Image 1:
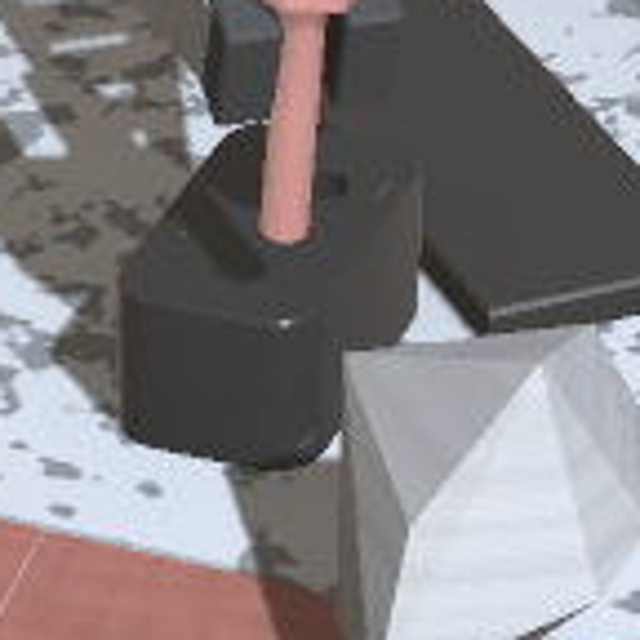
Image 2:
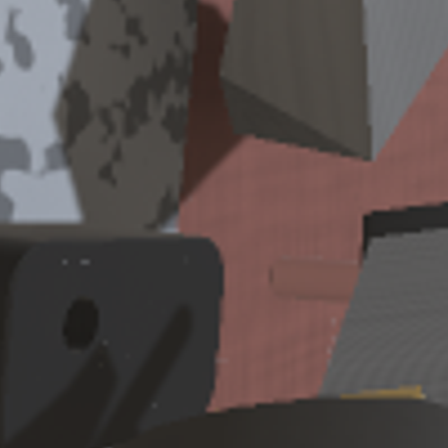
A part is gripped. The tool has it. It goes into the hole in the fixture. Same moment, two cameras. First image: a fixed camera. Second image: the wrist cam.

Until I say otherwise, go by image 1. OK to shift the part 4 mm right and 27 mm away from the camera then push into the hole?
No. Tilt the part's tail end 4 degrees left and 3 degrees toward the camera, pivoting on its tip. Then make that move, and slide it straight in.
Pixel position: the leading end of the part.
(283,237)
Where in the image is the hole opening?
(322,185)
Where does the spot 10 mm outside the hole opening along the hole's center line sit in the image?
(323,108)
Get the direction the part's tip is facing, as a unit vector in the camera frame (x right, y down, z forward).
[-0.08, 0.85, 0.52]
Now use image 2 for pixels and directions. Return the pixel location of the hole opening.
(81,324)
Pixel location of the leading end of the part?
(276,276)
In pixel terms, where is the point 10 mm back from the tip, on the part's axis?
(347,281)
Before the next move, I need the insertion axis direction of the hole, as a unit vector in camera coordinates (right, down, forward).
[-0.92, -0.10, 0.38]
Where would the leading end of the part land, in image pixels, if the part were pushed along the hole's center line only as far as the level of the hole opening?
(212,268)
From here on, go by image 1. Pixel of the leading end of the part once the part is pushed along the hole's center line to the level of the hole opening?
(283,308)
